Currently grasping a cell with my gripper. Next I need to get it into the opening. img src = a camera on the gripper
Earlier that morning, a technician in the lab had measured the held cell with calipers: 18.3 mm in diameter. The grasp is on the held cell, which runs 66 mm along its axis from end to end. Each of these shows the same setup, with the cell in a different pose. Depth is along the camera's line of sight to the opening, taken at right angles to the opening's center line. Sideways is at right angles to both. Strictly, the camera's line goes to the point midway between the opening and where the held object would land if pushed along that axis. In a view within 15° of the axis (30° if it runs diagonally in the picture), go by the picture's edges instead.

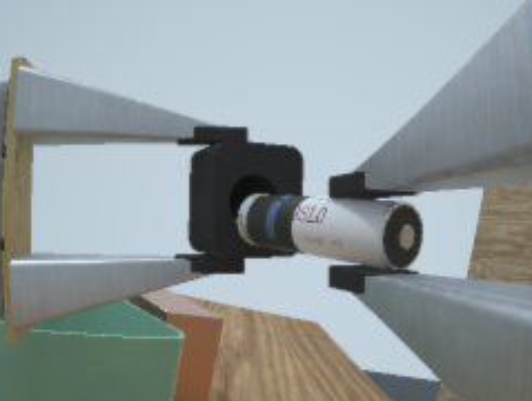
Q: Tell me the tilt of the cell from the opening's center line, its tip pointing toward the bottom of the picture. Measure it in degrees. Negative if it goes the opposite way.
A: -3
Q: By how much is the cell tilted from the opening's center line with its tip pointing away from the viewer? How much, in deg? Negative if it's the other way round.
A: -9
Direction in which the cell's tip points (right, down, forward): [-0.64, -0.11, 0.76]

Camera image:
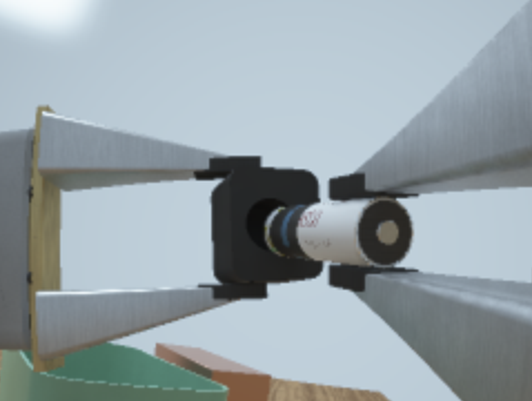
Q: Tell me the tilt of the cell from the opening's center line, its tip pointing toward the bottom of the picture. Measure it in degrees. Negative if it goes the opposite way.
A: -8
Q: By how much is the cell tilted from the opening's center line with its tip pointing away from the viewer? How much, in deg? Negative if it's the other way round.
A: 3
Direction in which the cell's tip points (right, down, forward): [-0.40, -0.03, 0.91]
